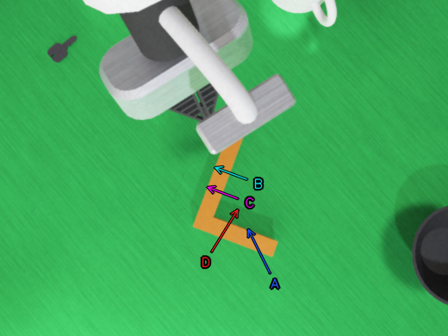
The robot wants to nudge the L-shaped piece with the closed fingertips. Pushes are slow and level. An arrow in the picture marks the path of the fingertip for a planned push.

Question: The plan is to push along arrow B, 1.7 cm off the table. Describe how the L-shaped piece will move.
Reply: It slides, and turns counterclockwise by about 20° (seen from above).
